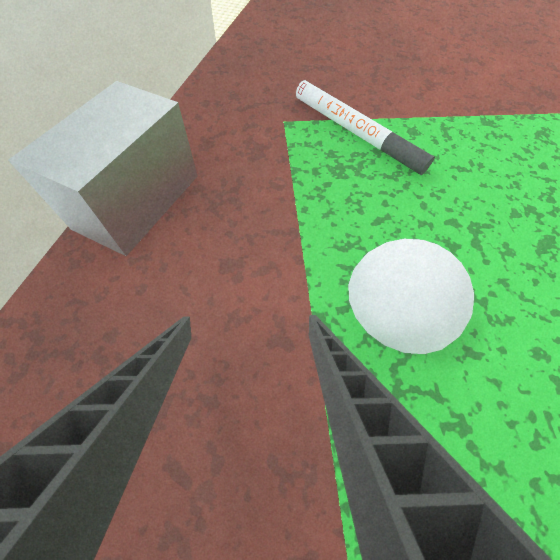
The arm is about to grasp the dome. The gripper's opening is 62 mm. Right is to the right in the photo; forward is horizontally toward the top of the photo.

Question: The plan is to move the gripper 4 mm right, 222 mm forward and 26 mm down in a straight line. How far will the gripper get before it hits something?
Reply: About 160 mm
